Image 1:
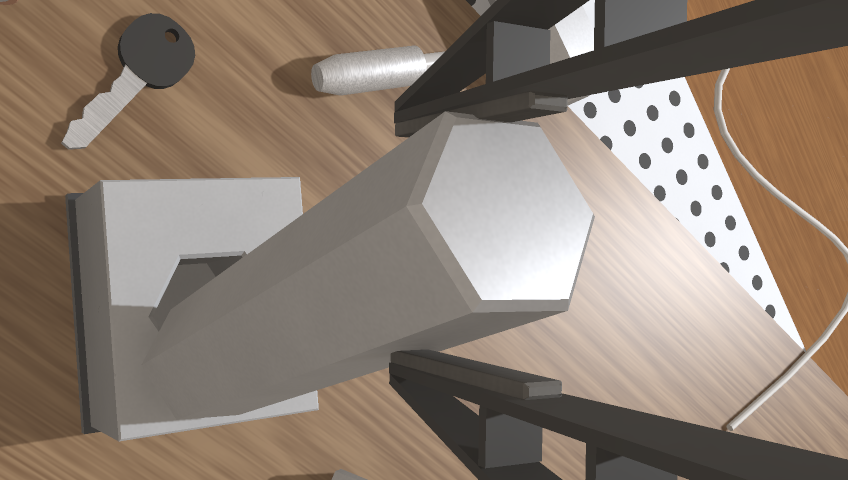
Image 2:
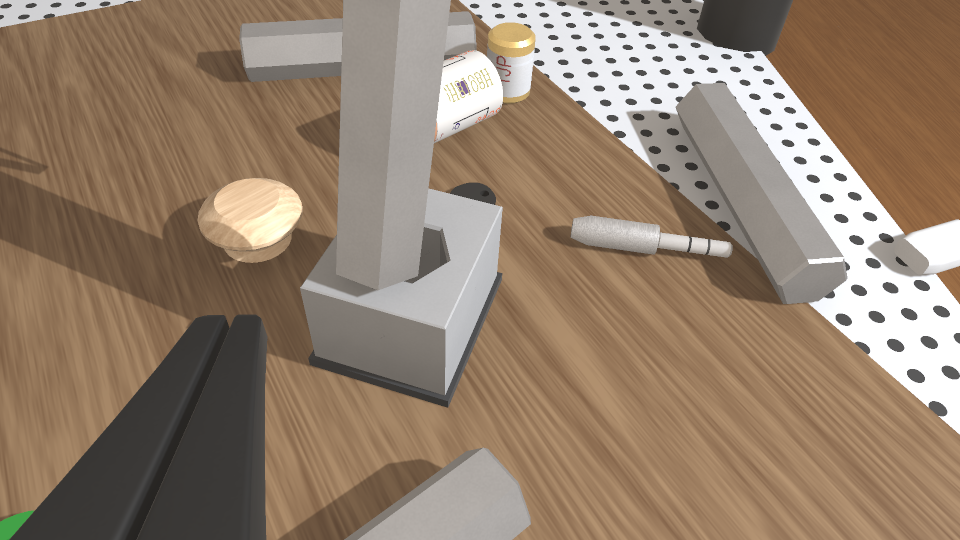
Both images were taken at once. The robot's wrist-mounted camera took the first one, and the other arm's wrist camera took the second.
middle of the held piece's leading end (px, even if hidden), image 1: (203, 363)
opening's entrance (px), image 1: (216, 310)
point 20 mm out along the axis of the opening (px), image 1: (243, 309)
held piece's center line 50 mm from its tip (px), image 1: (288, 320)
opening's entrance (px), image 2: (405, 248)
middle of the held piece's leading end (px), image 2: (376, 263)
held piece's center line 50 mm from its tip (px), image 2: (386, 118)
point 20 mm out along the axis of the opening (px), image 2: (402, 202)
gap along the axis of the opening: 3 mm
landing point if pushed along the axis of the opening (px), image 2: (377, 269)
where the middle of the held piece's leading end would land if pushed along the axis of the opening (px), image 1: (200, 362)
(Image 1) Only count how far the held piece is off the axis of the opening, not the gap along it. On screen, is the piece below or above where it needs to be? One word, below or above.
below
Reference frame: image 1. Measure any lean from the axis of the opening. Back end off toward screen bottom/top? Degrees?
Toward screen top, 11°
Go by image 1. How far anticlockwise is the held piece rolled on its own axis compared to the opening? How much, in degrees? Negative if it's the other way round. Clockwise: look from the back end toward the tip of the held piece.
-4
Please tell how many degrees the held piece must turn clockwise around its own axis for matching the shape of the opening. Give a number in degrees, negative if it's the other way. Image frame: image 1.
-4
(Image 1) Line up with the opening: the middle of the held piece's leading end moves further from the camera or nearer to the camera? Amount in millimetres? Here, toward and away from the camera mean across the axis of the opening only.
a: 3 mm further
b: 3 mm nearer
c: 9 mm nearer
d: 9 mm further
a
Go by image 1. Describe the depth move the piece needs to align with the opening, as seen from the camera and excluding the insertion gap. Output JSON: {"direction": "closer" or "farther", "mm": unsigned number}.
{"direction": "farther", "mm": 3}
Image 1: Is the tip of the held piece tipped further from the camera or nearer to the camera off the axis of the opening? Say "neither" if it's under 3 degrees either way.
neither
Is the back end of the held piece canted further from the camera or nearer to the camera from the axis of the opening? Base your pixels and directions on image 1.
further
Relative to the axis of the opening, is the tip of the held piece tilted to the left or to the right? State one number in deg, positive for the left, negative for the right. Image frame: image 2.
7
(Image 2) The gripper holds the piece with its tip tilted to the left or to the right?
The tip is tilted to the left.
